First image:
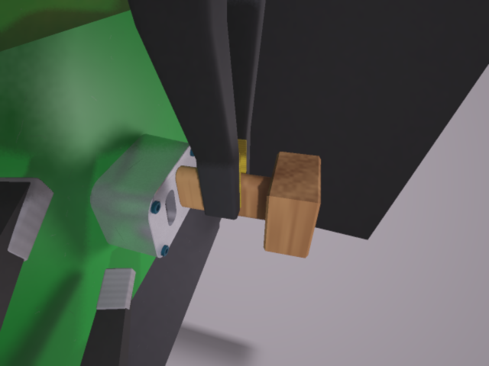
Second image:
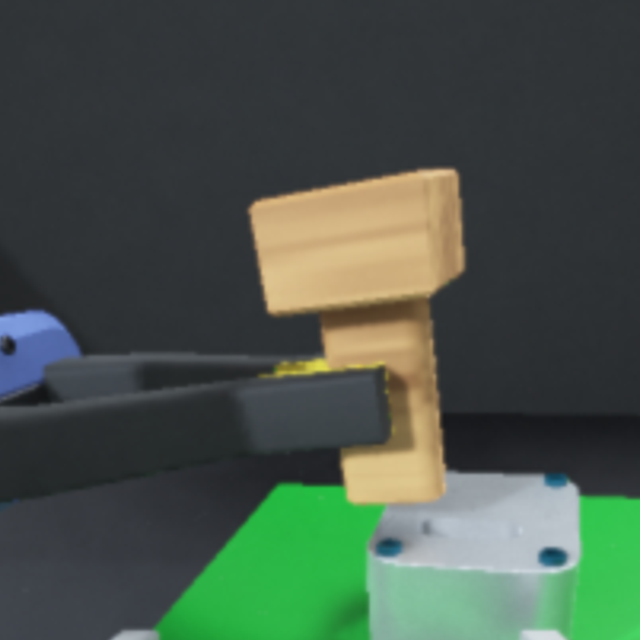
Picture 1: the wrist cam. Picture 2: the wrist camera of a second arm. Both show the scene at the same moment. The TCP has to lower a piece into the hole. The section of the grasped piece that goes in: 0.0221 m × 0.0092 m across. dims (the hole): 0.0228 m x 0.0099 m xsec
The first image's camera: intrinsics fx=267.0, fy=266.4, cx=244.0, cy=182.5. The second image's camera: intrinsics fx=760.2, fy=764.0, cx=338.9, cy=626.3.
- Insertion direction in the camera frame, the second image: [0.05, 0.86, 0.51]

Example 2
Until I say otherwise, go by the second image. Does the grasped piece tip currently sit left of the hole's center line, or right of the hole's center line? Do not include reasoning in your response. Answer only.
Left

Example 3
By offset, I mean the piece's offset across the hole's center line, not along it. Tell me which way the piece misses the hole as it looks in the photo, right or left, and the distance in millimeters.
Left, 15.9 millimeters

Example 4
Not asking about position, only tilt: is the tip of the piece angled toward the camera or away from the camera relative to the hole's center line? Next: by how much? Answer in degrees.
1 degree toward
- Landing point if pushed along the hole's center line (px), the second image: [396, 523]
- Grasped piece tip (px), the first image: [181, 186]
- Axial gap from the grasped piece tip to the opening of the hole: 6.2 mm
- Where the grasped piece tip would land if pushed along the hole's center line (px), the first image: [168, 183]
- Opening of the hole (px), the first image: [171, 208]
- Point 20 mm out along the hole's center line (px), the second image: [472, 438]
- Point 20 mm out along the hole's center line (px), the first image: [209, 217]

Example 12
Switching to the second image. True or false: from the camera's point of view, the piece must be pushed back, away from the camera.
False

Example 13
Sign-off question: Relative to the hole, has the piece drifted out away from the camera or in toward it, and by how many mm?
Out away from the camera, 3.2 mm

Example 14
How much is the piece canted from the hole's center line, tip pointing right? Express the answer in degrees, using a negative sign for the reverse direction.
6
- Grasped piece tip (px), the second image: [396, 497]
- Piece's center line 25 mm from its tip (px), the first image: [233, 194]

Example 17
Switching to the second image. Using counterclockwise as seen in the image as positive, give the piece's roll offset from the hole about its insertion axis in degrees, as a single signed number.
-4

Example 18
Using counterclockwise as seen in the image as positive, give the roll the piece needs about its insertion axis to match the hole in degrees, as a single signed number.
4
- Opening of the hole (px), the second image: [468, 528]
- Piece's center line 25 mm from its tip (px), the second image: [382, 382]
